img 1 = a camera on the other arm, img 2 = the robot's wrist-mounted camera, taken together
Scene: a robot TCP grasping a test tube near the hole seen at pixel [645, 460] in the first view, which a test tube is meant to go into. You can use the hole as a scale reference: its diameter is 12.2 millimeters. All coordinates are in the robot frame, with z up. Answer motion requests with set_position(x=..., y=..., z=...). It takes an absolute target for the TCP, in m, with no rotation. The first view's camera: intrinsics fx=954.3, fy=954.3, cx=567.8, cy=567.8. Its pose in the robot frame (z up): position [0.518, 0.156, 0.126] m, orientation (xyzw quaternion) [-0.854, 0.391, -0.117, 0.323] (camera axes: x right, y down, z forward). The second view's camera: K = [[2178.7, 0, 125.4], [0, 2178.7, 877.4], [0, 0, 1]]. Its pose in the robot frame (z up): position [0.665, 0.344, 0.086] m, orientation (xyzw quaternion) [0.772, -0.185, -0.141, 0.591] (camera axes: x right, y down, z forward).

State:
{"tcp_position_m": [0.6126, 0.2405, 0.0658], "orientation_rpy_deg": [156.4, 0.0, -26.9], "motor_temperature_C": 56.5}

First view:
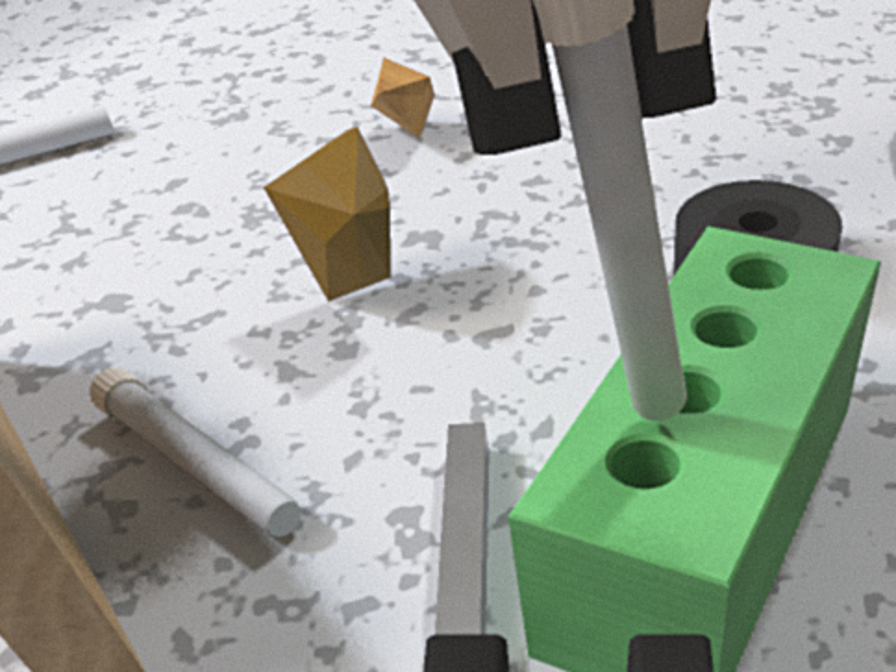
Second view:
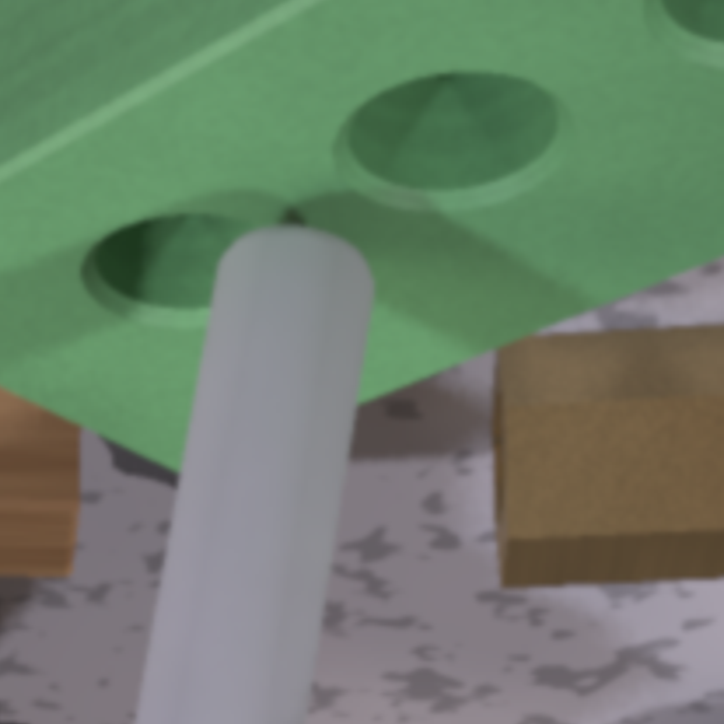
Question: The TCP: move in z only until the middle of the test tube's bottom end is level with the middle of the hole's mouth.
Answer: set_position(x=0.6126, y=0.2405, z=0.0615)
